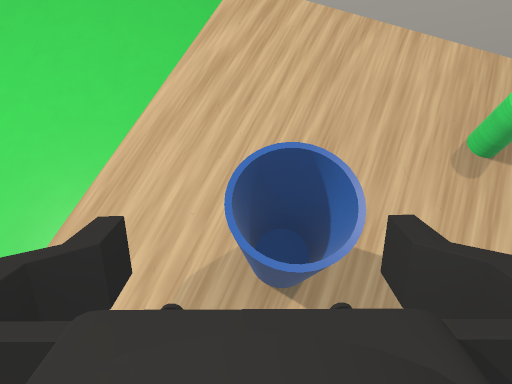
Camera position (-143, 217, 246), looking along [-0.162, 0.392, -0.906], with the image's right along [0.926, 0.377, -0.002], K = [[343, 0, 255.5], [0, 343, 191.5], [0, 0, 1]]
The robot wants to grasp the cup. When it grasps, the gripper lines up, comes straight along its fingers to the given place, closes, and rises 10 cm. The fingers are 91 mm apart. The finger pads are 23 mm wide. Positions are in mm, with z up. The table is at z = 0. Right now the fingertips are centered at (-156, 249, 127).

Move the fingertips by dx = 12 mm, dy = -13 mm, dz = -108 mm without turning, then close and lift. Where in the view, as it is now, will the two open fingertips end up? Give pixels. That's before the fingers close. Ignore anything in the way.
(193, 320) and (340, 319)

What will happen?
The fingers miss it, and close on air.

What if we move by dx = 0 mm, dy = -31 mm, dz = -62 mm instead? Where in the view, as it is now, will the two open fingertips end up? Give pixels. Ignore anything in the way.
(138, 338) and (326, 337)

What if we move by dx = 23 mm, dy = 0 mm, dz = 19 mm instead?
(172, 255) and (481, 253)

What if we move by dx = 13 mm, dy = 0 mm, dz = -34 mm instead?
(179, 278) and (386, 277)

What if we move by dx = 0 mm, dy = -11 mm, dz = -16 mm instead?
(128, 282) and (363, 280)

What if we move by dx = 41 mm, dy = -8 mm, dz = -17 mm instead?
(228, 319) and (472, 318)

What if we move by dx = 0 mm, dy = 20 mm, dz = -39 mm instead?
(178, 230) and (366, 229)

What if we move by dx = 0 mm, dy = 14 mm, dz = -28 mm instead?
(166, 234) and (370, 233)
